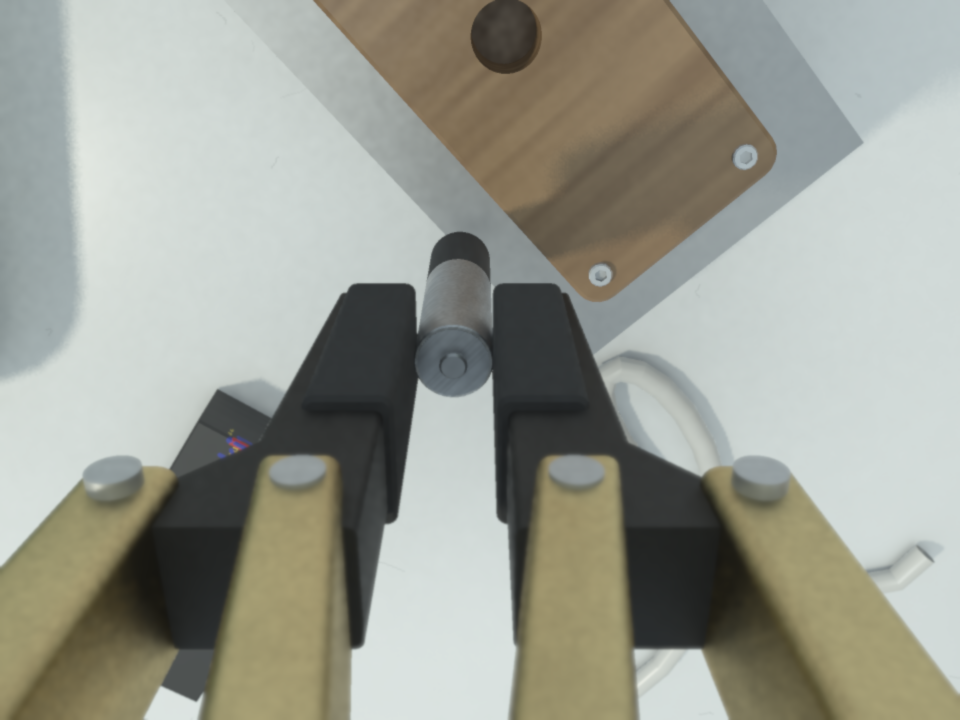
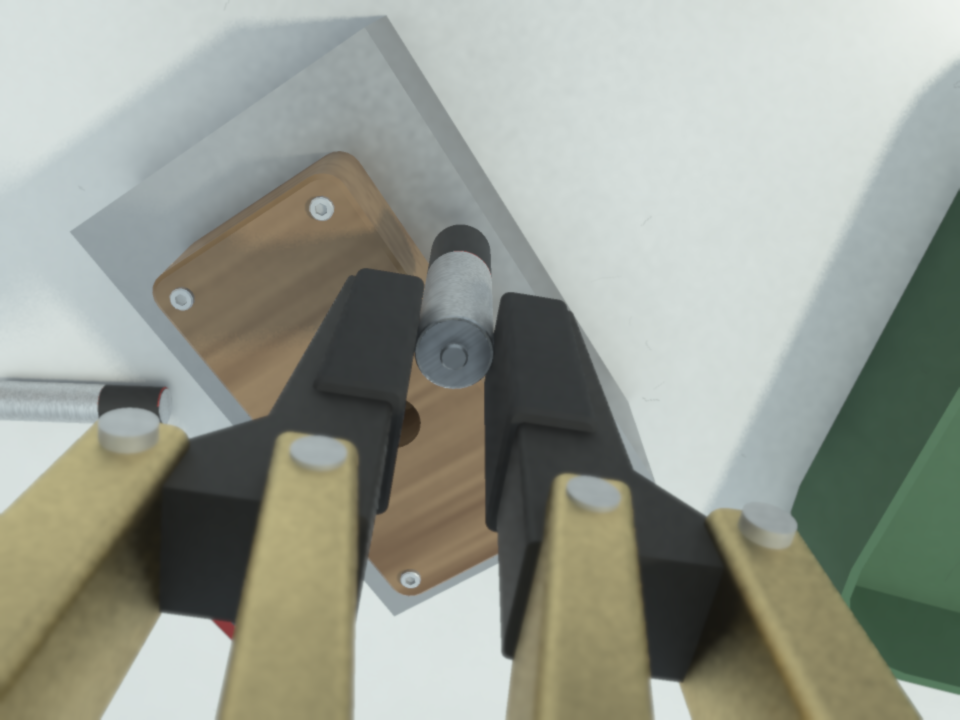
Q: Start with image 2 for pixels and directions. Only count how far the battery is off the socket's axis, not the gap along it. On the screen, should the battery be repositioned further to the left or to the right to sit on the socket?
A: It should be repositioned further to the left.
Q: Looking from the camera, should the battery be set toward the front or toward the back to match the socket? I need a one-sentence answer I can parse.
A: It should be set toward the back.
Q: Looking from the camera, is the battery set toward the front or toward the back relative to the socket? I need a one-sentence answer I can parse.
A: It is set toward the front.
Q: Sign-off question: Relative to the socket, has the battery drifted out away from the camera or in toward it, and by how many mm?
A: In toward the camera, 37 mm
